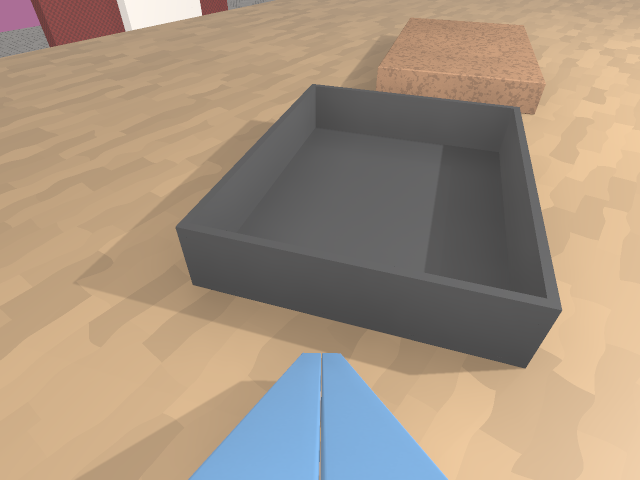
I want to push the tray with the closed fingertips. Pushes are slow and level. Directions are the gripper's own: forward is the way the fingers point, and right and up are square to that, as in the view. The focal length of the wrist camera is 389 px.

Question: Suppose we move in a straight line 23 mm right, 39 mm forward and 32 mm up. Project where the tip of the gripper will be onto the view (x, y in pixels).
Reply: (374, 274)

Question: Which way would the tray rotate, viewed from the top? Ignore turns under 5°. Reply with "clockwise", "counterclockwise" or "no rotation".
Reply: no rotation

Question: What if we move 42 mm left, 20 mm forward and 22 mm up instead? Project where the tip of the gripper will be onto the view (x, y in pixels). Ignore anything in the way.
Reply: (218, 302)

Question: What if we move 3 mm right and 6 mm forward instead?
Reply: (329, 371)
